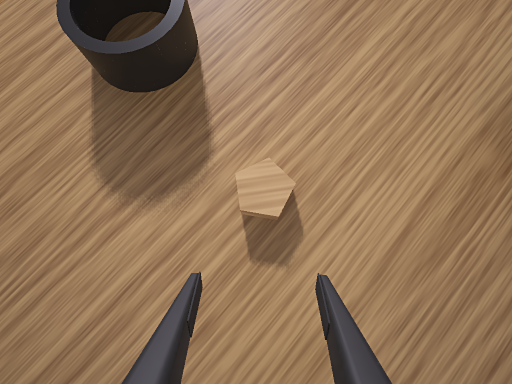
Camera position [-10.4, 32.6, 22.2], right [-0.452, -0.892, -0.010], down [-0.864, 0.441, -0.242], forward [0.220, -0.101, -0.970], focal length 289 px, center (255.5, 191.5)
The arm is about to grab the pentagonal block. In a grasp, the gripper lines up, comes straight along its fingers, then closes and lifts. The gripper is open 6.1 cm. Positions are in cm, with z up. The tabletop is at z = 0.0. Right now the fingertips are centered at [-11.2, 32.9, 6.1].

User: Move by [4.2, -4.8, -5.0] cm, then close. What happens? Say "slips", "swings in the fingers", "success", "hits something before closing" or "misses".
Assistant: hits something before closing
